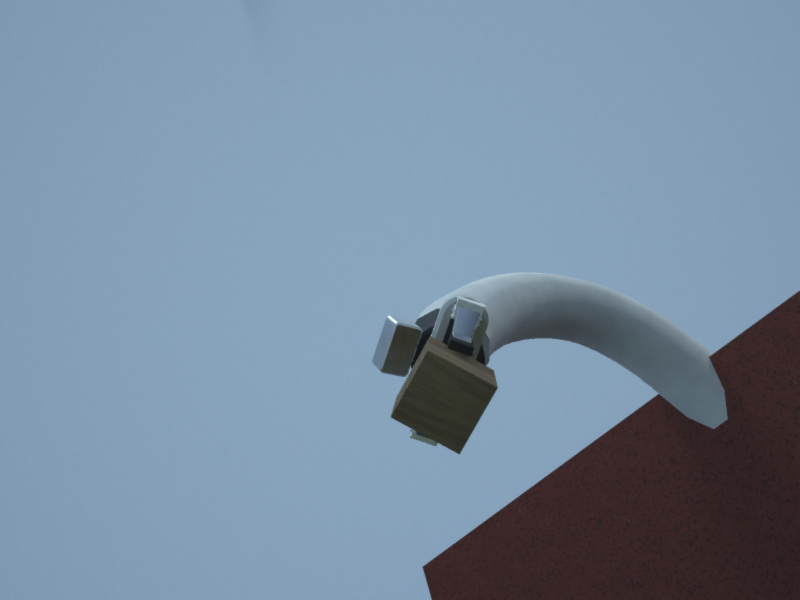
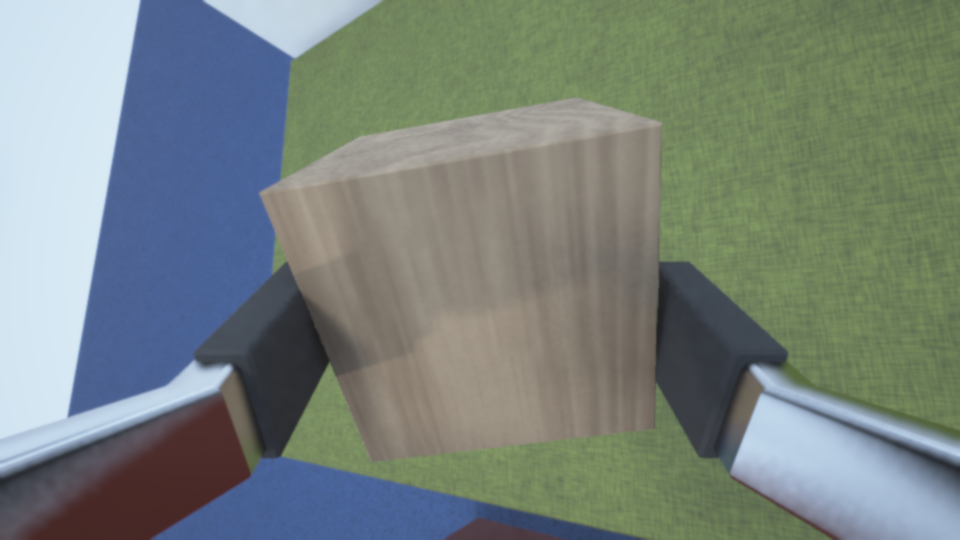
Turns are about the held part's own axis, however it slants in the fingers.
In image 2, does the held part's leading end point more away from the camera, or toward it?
Away
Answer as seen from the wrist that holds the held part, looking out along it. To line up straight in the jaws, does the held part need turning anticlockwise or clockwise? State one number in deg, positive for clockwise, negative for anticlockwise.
10
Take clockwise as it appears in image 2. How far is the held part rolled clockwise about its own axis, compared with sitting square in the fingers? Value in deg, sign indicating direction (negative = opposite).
-10
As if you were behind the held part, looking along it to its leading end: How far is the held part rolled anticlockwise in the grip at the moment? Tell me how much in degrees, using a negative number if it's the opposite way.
10
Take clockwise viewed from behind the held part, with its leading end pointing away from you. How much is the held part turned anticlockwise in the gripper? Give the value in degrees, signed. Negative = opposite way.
10
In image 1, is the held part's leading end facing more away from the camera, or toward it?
Toward
